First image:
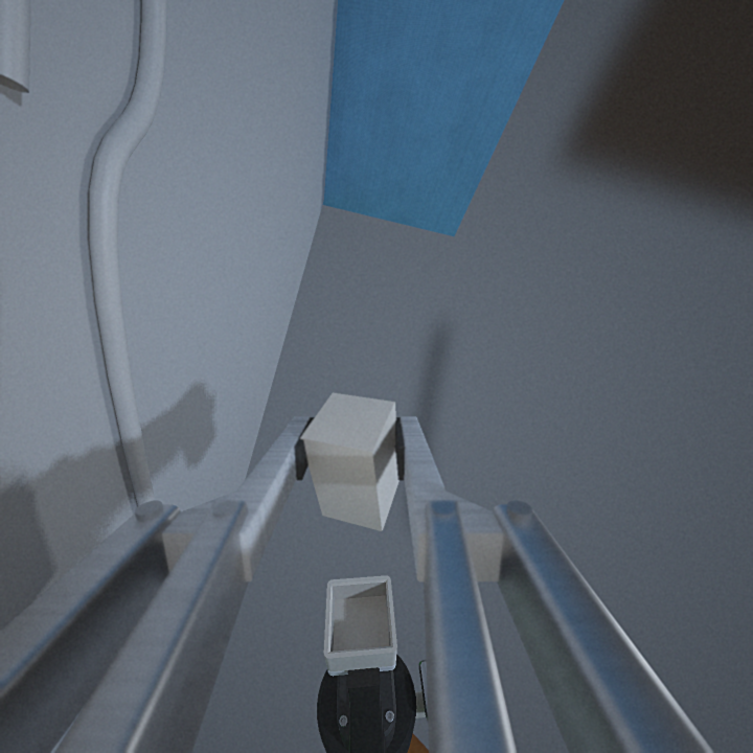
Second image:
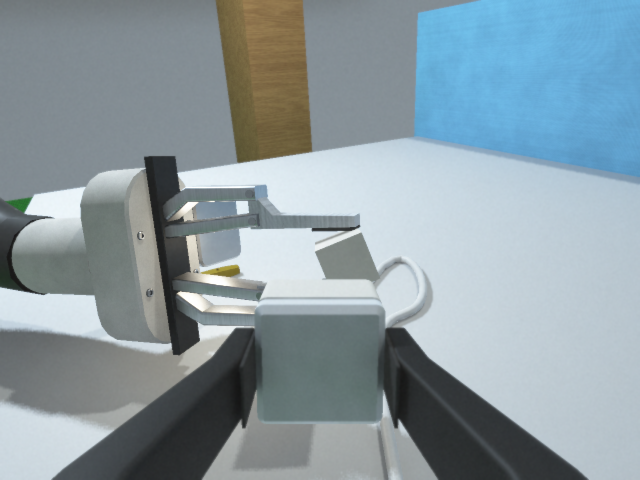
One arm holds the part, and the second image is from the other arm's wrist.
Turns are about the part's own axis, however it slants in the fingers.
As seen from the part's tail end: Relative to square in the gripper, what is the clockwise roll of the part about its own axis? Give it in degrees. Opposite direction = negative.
18

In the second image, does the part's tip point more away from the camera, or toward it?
Toward

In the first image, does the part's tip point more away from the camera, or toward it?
Away

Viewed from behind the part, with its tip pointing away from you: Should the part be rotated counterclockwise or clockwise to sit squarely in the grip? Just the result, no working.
Counterclockwise

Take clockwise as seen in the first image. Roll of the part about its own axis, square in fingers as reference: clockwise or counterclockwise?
Clockwise

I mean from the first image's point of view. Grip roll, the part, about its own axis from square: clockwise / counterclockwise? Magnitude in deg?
Clockwise, 18°
